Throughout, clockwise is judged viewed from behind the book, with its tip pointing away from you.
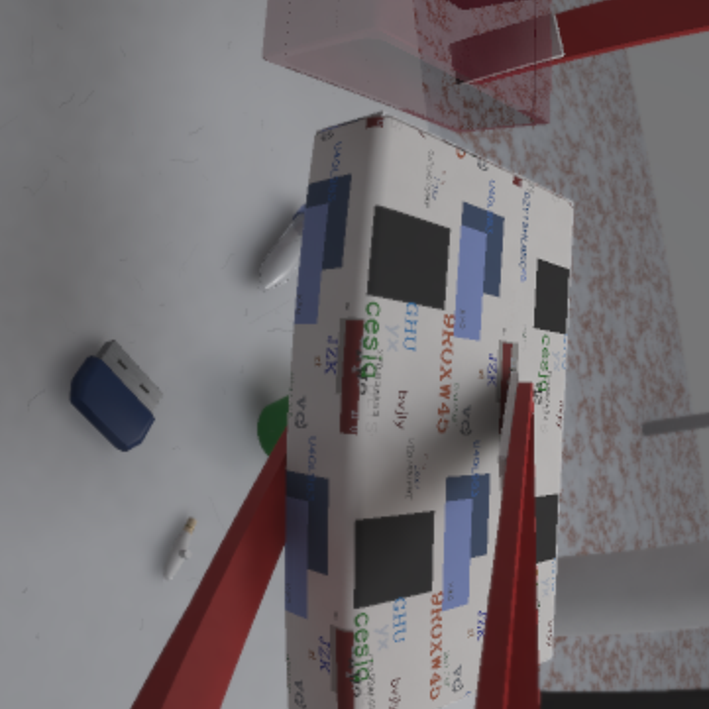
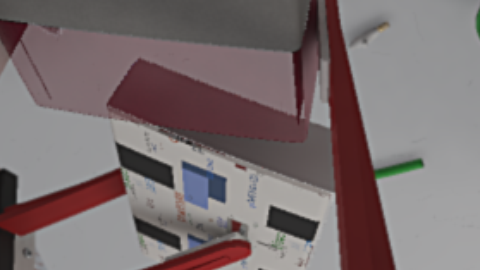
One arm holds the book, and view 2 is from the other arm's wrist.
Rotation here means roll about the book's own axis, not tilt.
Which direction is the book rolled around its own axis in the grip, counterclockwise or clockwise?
Counterclockwise
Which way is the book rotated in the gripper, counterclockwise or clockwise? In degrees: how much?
Counterclockwise, 31°
